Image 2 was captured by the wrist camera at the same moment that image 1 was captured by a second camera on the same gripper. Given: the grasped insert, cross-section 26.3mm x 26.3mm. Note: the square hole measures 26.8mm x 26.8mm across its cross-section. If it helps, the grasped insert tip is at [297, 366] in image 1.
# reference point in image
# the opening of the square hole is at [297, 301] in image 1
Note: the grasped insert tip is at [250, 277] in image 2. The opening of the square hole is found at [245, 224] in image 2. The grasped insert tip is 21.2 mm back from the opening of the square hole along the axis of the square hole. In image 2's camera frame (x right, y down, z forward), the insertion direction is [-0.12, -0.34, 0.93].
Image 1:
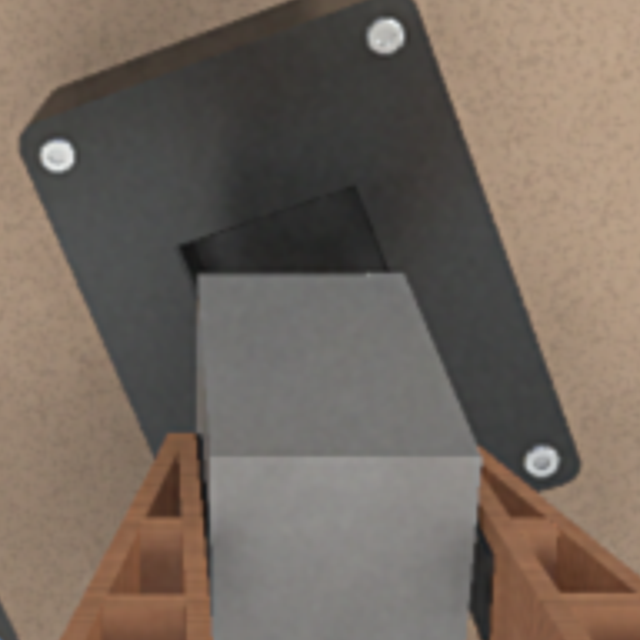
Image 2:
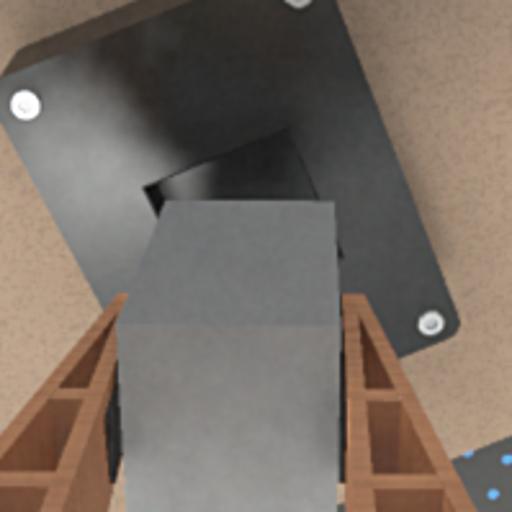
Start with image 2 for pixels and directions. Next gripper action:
Tilt the grasped insert's rear end 6° right and 3° farther from the camera, pivoting on its tip. Turn it 22° counterclockwise, as seen from its rear end. Then push it straight in.
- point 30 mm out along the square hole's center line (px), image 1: [296, 398]
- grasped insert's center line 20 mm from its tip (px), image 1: [315, 450]
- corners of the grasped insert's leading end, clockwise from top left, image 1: [197, 274], [403, 274], [392, 453], [196, 453]
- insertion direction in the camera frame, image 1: [0.11, -0.27, 0.96]
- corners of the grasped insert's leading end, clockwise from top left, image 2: [166, 200], [334, 201], [331, 351], [171, 350]
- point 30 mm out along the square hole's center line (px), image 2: [254, 303]
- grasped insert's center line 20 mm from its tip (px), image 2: [242, 336]
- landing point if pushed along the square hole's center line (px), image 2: [245, 224]
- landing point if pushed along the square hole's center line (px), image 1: [297, 300]
